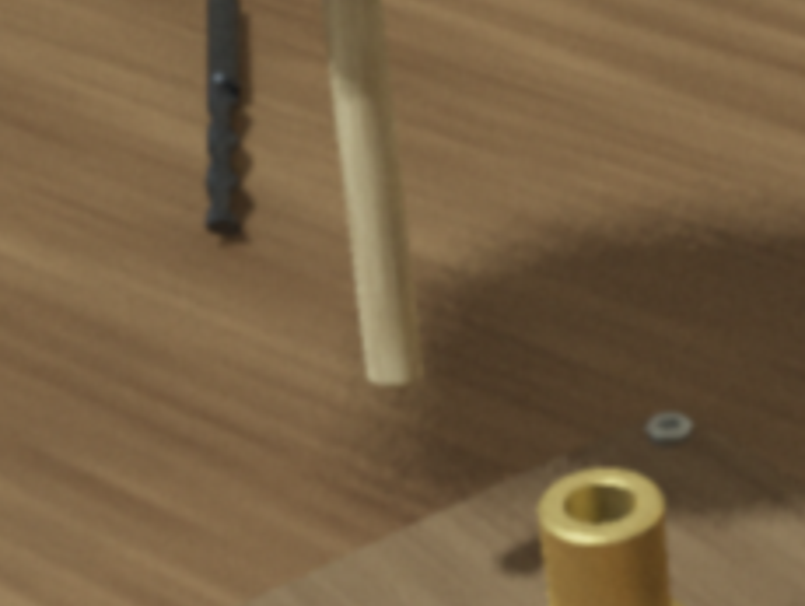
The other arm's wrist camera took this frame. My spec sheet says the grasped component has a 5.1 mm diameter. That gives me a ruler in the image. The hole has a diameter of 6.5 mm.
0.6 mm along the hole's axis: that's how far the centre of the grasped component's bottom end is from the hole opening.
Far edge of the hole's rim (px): [596, 481]
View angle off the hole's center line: 56 degrees
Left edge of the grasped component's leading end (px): [376, 384]
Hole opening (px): [600, 502]

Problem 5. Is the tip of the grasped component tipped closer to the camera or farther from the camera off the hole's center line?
Closer
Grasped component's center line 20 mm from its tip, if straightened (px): [361, 176]
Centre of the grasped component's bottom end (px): [396, 382]

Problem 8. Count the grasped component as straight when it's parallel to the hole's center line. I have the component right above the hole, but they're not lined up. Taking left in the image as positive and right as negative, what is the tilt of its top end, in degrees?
-2°

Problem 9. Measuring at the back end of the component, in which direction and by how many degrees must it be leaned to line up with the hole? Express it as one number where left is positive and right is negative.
+2°
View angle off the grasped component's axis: 73 degrees
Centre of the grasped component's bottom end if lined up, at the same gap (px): [599, 496]

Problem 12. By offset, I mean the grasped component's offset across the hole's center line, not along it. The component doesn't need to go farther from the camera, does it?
No, it doesn't.
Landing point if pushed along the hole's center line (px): [397, 388]

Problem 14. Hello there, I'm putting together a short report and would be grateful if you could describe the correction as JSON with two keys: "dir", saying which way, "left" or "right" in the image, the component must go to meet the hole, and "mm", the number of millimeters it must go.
{"dir": "right", "mm": 16}
